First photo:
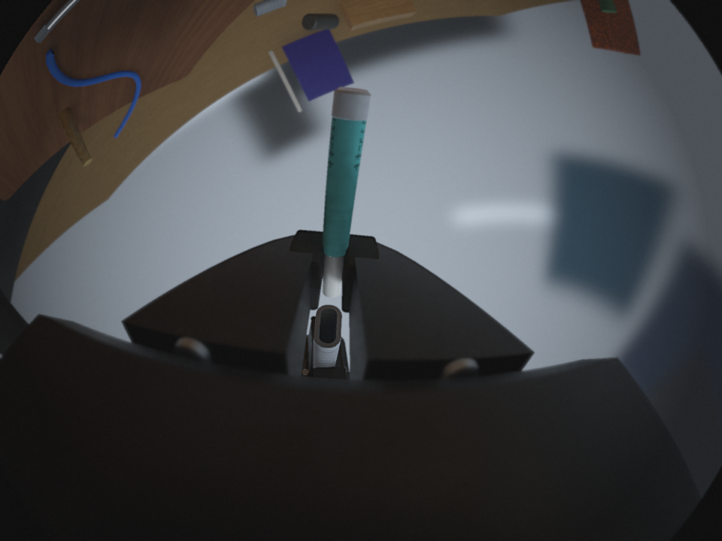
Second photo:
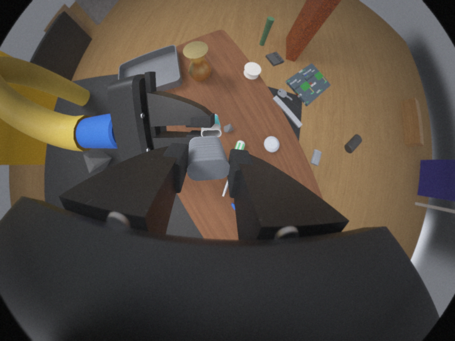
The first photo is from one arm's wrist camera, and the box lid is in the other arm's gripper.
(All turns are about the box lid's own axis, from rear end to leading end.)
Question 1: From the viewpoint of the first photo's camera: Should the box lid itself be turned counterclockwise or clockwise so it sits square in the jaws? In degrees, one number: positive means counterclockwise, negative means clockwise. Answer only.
8
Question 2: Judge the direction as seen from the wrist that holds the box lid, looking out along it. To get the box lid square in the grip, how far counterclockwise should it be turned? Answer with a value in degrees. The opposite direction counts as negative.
-8
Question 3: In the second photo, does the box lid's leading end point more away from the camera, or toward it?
Away
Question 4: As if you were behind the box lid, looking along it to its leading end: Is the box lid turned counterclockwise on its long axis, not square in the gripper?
Yes
